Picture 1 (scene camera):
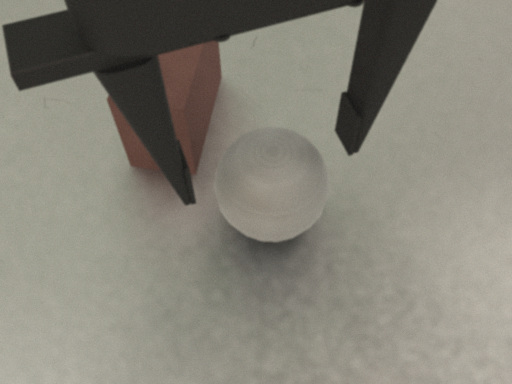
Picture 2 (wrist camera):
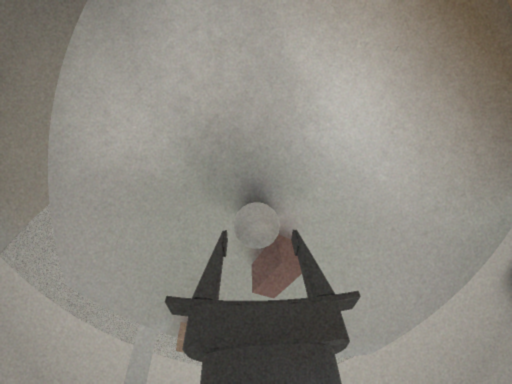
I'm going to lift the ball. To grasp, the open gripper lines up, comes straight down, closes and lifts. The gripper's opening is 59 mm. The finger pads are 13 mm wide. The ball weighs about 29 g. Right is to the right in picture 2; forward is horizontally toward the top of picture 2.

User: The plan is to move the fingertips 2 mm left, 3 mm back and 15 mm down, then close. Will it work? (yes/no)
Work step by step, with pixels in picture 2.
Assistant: Open fingertips: (226, 227) and (286, 227)
Their height above the table: 24 mm
Way in: clear.
The fingers overlap it by 21 mm from their tips.
Width at the pads: 44 mm
Once gripped, the pads press on it about 10° from head-on.
Weight: about 29 g
Center of mass: (256, 225), 1 mm horizontally from the middle of where it's gripped
The pads can hold that.
Answer: yes

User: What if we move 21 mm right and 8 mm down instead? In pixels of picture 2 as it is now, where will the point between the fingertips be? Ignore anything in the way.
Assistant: (281, 229)

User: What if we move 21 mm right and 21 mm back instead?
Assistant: (280, 250)

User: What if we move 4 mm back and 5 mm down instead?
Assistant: (259, 235)
